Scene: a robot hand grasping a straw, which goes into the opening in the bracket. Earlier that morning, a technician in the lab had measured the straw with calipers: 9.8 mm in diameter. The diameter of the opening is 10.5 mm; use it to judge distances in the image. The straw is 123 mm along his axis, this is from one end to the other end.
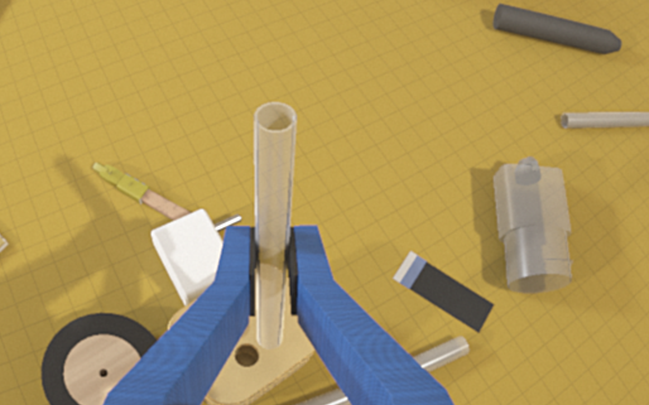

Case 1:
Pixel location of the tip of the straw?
x=269, y=338
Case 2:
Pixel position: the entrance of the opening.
x=246, y=355
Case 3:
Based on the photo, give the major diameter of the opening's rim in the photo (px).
25 px
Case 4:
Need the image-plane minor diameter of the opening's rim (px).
24 px
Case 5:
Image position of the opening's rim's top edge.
x=247, y=343
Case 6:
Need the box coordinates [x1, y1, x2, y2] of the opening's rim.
[234, 343, 259, 367]
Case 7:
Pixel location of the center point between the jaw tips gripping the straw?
x=271, y=246
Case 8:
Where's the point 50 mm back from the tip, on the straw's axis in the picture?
x=271, y=275
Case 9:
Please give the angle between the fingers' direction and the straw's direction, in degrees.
64°
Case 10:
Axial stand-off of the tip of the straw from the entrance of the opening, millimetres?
Unclear from nearly end-on: roughly 6 to 34 mm. A side view would settle it.
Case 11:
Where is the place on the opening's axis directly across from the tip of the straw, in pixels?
x=249, y=344
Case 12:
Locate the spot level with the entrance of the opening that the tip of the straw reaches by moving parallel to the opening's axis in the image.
x=265, y=349
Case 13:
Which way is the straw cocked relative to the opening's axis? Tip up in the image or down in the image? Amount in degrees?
down, 11°
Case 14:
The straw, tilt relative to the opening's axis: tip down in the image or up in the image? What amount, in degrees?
down, 11°
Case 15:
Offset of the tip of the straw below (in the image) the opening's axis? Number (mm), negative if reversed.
-2.6
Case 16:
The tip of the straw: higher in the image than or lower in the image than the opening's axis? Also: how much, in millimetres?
higher, 2.6 mm
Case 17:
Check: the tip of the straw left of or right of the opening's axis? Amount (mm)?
right, 7.8 mm
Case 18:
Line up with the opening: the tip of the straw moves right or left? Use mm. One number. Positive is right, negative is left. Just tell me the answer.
-7.8
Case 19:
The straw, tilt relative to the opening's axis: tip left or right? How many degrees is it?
right, 4°
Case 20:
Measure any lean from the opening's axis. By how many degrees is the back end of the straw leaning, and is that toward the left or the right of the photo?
4°, toward the left.
